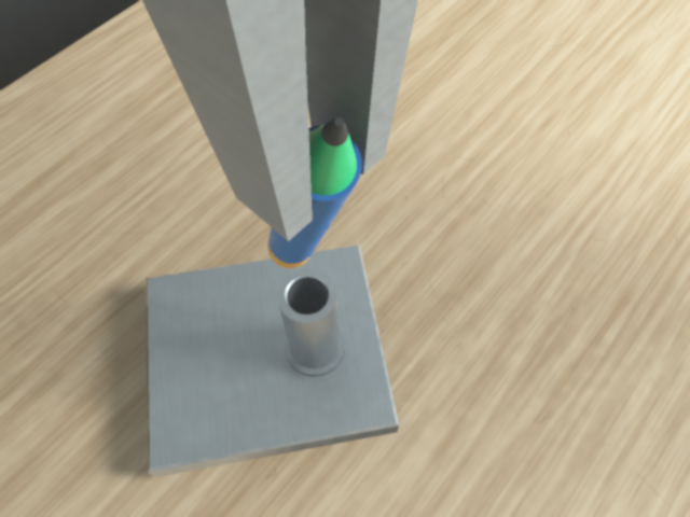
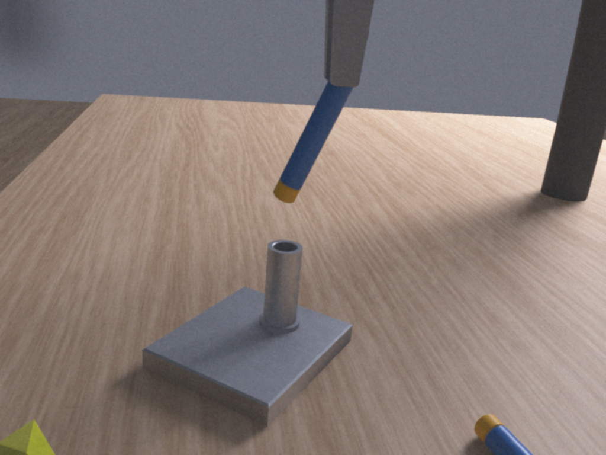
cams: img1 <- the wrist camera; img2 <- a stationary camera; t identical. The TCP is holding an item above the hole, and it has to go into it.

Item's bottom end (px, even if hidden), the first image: x=289, y=247
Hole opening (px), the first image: x=307, y=294
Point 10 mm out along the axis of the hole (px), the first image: x=304, y=279
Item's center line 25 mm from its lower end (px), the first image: x=297, y=226
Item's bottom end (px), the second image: x=283, y=197
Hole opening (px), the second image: x=285, y=246
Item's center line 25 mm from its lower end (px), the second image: x=305, y=153
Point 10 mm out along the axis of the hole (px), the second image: x=286, y=227
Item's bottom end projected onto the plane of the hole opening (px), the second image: x=279, y=247
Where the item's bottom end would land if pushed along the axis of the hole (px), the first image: x=297, y=290
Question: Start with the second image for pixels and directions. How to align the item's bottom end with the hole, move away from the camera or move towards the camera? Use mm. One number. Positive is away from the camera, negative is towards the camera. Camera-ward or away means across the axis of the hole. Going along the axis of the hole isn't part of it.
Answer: +1
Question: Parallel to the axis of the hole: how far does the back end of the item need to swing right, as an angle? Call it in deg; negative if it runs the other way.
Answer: -21
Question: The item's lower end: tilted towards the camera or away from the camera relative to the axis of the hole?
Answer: Away
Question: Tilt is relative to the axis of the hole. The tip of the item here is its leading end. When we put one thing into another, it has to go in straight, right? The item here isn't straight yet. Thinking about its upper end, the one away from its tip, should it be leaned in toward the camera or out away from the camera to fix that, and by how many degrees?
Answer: Out away from the camera, 5 degrees.
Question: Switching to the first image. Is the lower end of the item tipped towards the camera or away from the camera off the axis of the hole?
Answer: Away
